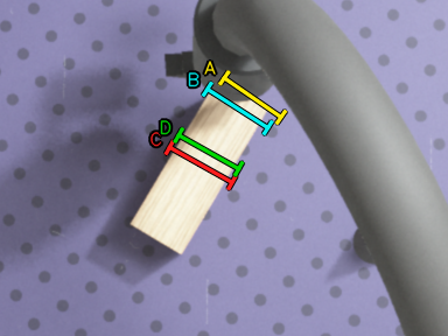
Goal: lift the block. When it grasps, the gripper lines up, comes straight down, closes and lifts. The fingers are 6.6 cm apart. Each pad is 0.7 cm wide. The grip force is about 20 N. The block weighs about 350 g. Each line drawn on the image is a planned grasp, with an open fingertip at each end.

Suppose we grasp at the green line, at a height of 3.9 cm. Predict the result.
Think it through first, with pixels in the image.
Open fingertips: (178, 135) and (238, 168)
Way in: clear.
The fingers overlap it by 2.9 cm from their tips.
Width at the pads: 5.4 cm
Once gripped, the pads press on it head-on.
Weight: about 350 g
Center of mass: (199, 169), 1.9 cm horizontally from the middle of where it's gripped
The pads can hold that.
Answer: It's held firmly, and lifts cleanly.
